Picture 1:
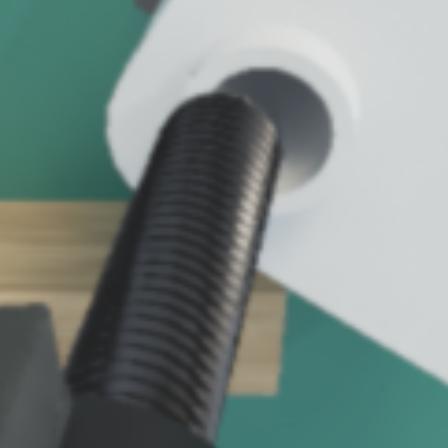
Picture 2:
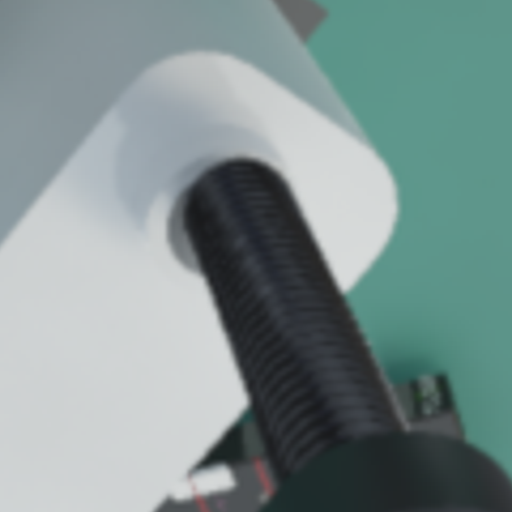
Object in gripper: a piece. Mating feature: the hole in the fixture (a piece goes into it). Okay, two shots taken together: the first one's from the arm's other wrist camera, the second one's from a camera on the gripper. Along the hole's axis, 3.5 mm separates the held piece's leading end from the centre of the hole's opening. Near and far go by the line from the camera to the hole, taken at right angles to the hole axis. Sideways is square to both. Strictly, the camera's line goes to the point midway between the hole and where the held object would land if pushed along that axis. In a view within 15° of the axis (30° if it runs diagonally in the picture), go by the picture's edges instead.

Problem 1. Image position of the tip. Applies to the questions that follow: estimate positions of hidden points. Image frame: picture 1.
(220, 147)
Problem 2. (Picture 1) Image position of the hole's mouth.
(265, 132)
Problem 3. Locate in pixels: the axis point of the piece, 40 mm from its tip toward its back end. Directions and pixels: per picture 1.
(147, 377)
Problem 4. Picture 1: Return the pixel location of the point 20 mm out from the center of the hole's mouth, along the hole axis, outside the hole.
(241, 220)
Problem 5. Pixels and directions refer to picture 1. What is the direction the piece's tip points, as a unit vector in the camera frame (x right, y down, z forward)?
[0.06, -0.39, 0.92]
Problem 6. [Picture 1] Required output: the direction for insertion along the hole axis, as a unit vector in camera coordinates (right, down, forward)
[0.05, -0.35, 0.93]
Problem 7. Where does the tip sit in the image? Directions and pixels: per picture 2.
(237, 206)
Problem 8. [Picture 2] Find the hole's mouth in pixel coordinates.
(227, 224)
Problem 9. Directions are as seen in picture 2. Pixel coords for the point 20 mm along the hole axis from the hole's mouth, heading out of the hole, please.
(273, 321)
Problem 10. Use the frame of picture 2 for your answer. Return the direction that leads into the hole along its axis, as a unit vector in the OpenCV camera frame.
[-0.07, -0.51, 0.86]
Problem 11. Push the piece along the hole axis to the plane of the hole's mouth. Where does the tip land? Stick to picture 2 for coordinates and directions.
(229, 191)
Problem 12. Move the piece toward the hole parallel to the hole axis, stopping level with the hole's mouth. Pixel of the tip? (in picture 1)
(224, 133)
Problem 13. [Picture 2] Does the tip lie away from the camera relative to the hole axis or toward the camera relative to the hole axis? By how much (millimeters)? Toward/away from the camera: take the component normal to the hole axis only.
Toward, 3 mm
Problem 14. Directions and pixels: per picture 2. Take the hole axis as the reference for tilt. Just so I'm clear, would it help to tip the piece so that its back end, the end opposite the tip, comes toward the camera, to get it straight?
No
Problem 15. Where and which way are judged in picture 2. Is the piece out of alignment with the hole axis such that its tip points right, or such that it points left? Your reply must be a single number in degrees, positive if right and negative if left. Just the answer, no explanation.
1.7
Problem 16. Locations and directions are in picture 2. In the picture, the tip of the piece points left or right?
right
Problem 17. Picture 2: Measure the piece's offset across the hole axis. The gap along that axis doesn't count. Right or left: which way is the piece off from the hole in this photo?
It's off to the right.
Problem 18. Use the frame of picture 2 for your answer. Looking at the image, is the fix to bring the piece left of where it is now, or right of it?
The fix is to bring it left.
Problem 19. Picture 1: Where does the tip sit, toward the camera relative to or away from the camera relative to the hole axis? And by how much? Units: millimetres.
Away, 1 mm
